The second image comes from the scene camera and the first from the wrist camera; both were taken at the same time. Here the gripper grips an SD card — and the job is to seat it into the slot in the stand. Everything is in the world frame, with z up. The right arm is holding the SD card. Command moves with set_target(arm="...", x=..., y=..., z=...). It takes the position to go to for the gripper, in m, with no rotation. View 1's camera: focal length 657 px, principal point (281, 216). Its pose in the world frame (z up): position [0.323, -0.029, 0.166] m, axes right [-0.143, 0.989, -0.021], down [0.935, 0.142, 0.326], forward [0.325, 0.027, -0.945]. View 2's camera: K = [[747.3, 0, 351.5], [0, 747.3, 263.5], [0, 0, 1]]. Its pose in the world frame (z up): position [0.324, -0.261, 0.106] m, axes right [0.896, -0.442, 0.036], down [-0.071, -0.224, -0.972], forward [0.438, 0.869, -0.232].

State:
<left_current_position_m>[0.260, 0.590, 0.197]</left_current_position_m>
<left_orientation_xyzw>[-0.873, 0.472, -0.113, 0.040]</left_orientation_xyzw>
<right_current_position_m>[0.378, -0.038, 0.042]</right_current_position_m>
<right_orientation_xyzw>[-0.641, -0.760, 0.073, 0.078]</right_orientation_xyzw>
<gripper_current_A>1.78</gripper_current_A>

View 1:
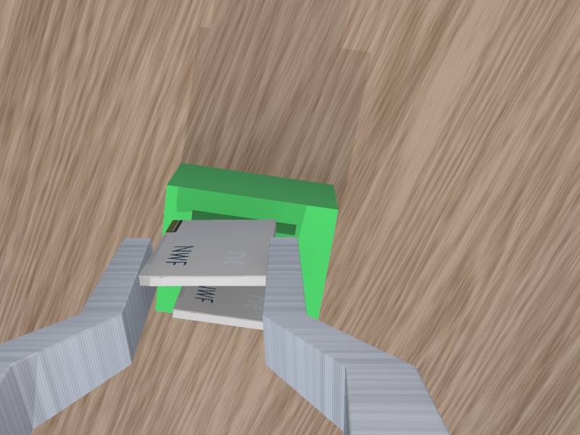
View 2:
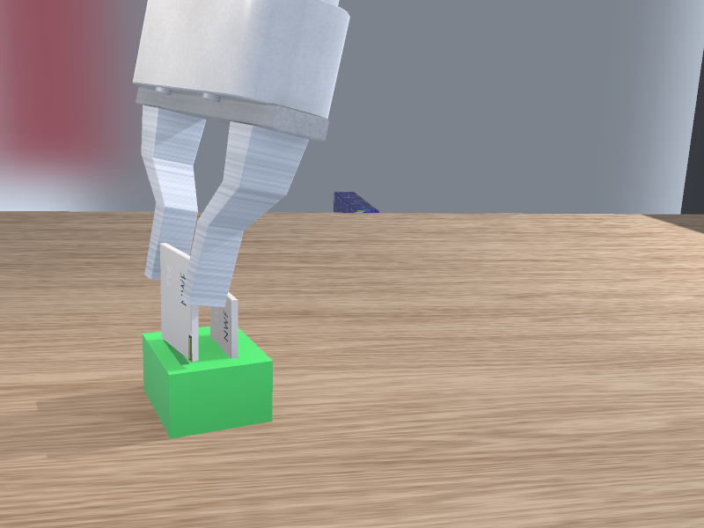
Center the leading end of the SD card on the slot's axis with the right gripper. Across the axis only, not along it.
set_target(arm="right", x=0.378, y=-0.034, z=0.042)
